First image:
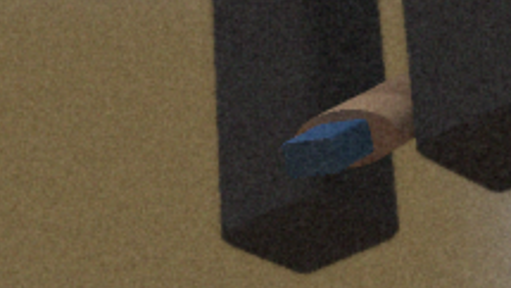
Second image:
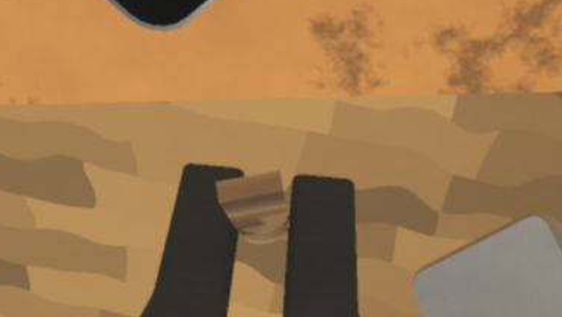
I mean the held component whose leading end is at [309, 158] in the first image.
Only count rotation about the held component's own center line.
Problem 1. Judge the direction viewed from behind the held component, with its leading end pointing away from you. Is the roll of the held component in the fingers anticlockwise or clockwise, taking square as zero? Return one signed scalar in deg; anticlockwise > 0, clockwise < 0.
15.2
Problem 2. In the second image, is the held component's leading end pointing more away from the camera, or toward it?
away
